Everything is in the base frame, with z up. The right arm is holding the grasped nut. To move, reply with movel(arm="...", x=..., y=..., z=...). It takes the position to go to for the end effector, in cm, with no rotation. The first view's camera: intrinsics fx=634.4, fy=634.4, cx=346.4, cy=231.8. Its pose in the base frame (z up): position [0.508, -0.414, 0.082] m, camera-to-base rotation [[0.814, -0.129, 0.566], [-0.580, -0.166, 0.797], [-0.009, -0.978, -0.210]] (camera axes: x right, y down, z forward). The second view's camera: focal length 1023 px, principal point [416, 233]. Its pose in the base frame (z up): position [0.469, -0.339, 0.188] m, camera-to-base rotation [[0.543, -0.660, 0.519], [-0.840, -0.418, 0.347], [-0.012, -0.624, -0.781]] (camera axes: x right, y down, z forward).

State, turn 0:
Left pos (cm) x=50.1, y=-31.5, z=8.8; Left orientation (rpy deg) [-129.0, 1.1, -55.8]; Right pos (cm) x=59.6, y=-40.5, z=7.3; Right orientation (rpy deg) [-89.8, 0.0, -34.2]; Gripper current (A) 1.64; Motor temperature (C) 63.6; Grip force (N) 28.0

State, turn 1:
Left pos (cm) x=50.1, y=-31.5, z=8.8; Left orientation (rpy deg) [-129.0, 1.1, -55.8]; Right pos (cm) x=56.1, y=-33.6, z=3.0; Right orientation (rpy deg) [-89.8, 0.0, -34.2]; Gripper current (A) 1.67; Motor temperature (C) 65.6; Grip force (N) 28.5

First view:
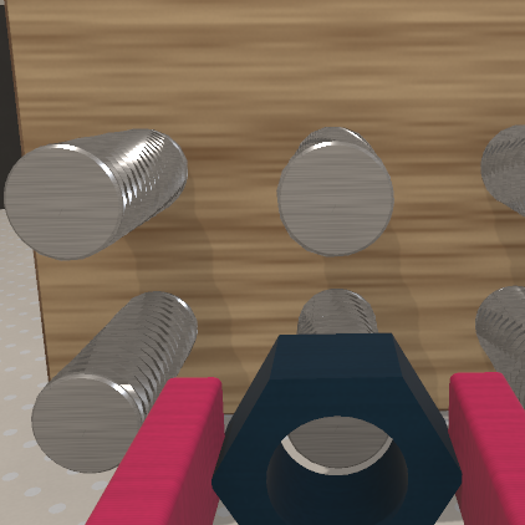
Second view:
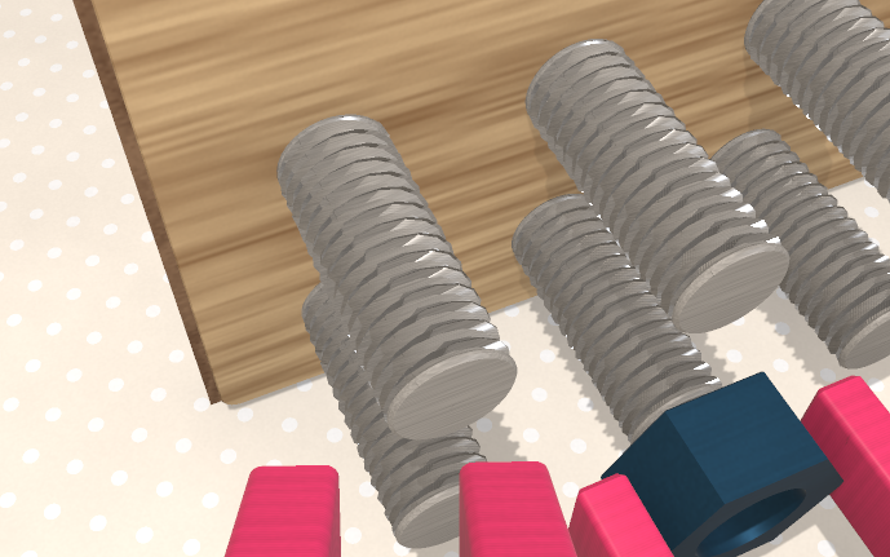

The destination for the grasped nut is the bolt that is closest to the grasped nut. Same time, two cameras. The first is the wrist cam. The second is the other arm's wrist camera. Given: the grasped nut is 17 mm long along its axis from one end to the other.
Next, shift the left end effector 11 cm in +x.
movel(arm="left", x=61.1, y=-31.5, z=8.8)
